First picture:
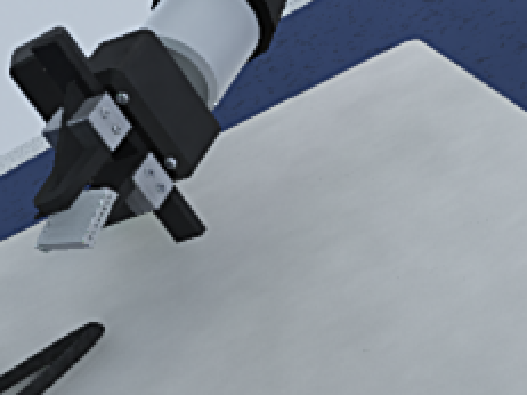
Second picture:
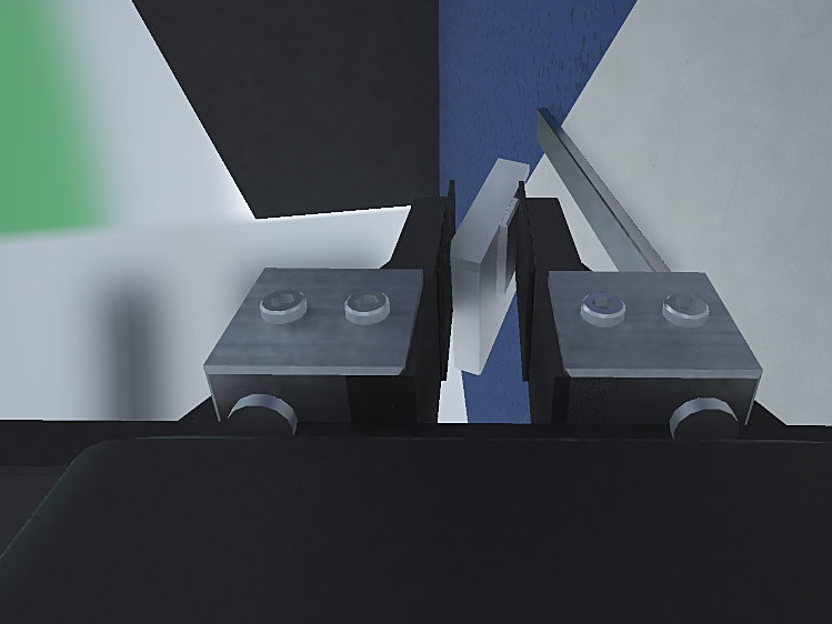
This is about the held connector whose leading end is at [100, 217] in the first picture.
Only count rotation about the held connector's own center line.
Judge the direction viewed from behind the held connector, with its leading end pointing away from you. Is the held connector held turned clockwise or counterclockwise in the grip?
Clockwise
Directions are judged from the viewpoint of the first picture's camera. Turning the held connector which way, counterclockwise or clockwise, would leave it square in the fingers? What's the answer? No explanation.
Clockwise
